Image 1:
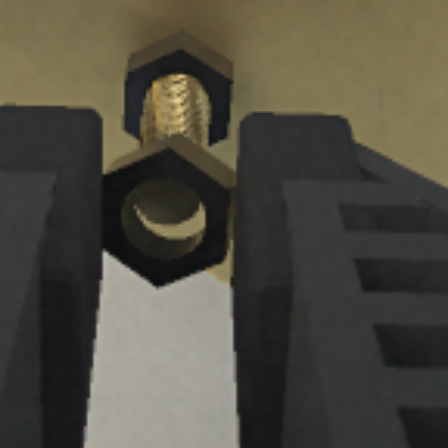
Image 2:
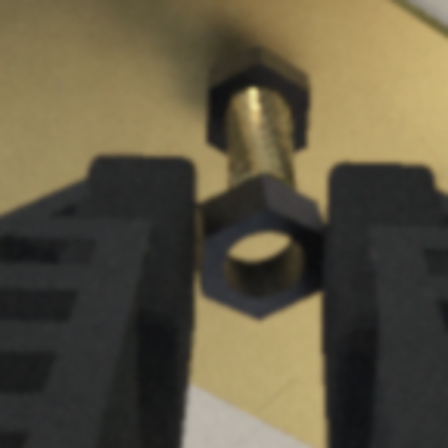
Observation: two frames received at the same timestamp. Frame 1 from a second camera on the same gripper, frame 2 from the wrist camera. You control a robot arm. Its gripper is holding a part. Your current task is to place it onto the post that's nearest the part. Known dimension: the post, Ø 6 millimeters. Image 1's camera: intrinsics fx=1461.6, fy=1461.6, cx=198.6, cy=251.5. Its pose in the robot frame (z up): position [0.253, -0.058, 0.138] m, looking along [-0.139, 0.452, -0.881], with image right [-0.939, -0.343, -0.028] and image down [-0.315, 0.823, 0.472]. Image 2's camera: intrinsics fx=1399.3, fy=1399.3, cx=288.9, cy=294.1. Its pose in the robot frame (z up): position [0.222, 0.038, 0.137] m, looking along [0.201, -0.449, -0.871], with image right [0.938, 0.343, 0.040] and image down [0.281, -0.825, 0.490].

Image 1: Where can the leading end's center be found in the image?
x=174, y=199

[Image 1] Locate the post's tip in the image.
x=167, y=195

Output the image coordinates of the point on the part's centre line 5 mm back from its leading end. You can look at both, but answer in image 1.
x=163, y=218

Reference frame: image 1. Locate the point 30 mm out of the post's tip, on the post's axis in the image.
x=144, y=410

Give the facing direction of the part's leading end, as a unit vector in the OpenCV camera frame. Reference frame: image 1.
[0.14, -0.32, 0.94]

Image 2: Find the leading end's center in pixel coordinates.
x=255, y=228

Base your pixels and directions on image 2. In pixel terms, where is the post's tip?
x=262, y=204

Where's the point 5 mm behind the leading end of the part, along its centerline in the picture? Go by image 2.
x=264, y=265

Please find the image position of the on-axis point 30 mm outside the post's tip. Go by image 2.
x=273, y=411

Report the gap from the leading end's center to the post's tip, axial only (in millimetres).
2.6 mm

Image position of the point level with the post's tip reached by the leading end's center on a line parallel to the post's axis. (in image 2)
x=254, y=214

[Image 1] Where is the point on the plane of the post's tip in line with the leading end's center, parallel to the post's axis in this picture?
x=175, y=185

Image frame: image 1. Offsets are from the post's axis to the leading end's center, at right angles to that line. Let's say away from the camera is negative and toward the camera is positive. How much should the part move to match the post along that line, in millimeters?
-0.9 mm

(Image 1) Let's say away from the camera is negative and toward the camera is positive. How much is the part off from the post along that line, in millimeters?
+0.9 mm

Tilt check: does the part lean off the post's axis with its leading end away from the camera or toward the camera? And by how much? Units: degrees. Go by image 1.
away, 9 deg

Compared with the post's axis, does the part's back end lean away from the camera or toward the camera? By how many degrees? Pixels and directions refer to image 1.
toward, 9 deg

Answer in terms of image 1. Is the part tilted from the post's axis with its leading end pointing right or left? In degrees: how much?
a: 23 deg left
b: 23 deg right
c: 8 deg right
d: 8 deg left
c

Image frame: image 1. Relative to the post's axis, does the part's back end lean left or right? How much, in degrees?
left, 8 deg
